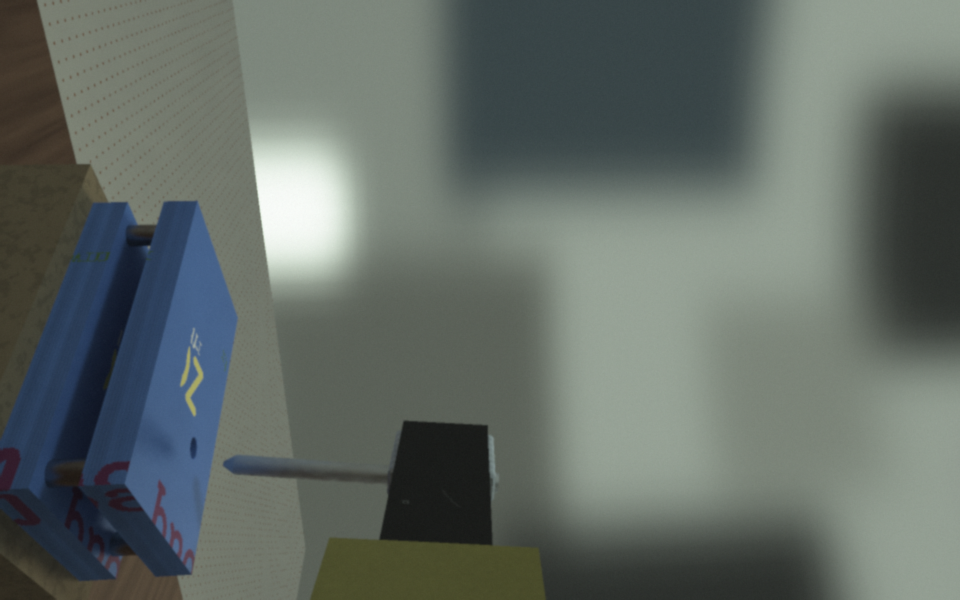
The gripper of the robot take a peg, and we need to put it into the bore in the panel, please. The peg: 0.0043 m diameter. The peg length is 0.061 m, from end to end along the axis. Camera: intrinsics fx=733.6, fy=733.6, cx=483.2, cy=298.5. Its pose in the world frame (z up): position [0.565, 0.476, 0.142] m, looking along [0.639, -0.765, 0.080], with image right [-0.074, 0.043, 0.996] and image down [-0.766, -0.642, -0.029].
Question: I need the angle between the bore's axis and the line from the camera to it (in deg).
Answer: 73°
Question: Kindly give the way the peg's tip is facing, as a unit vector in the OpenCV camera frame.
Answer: [-1.00, -0.08, -0.04]
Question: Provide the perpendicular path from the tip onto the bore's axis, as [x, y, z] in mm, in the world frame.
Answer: [3.6, 1.0, 0.0]
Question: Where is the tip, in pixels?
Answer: (223, 463)
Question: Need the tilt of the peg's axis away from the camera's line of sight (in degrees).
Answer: 74°
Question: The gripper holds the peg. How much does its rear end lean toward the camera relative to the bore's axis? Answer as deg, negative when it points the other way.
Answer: 1
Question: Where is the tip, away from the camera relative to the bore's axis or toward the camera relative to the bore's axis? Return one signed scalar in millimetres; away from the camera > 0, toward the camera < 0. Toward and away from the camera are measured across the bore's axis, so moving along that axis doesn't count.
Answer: -1
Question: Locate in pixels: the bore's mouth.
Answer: (193, 448)
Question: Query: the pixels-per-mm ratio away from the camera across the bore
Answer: 1.4
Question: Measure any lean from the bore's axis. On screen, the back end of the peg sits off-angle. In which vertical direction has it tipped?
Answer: Down
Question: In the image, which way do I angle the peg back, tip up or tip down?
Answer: Tip down
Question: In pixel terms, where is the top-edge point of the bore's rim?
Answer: (194, 437)
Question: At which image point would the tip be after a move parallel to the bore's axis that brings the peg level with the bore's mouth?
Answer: (191, 465)
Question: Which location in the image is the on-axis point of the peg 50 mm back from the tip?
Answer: (450, 479)
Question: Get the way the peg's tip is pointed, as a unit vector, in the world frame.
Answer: [0.11, 0.04, -0.99]
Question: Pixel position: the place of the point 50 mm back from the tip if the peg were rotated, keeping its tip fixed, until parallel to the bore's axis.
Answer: (450, 453)
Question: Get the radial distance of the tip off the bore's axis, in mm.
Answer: 4 mm
